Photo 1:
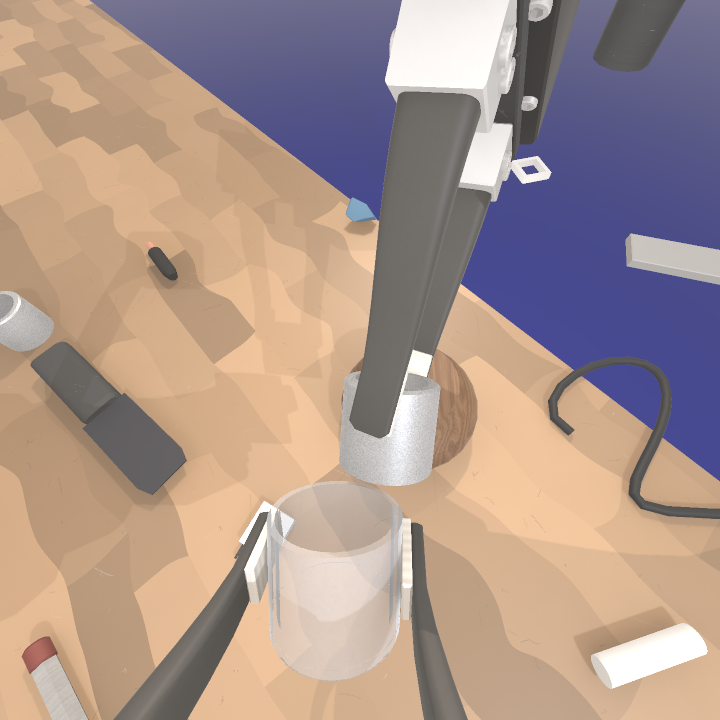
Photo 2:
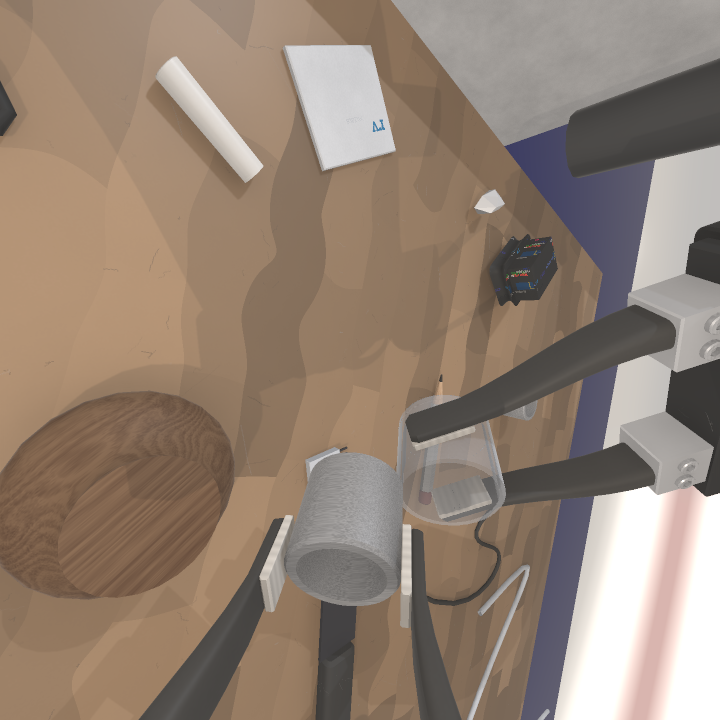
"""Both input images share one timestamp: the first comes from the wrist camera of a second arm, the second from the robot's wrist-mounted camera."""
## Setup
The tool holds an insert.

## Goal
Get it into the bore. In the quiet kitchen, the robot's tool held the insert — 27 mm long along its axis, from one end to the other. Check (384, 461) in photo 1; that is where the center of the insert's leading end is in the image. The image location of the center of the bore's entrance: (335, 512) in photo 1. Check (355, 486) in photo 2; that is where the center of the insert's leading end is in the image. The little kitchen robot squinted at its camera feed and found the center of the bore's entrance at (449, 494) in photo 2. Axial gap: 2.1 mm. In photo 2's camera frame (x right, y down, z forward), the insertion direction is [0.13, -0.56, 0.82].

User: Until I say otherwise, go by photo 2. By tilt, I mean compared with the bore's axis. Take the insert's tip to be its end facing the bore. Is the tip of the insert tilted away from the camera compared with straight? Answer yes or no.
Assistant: yes
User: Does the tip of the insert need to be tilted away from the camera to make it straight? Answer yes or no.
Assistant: no
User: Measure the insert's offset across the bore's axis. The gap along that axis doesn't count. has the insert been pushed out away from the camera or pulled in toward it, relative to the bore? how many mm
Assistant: pulled in toward the camera, 3.0 mm
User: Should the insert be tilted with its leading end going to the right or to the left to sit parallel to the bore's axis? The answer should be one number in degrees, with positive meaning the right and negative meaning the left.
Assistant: 0
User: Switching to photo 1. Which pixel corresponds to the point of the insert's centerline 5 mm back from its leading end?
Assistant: (386, 447)
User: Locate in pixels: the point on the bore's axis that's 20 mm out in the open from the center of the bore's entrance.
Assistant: (335, 433)
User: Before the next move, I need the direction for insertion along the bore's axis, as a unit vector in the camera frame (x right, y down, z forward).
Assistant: [-0.01, 0.99, 0.13]
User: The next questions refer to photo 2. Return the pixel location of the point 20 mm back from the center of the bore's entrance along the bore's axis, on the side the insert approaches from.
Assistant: (455, 561)
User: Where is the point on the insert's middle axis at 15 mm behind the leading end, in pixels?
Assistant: (348, 531)
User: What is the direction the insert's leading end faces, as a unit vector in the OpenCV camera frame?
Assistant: [0.12, -0.50, 0.86]
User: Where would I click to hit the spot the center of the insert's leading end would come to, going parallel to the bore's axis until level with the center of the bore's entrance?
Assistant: (356, 481)
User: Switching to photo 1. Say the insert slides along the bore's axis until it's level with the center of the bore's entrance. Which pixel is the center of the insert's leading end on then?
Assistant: (384, 468)
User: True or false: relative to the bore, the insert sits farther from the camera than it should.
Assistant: True
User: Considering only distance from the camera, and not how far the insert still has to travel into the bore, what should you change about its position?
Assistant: Move it closer to the camera
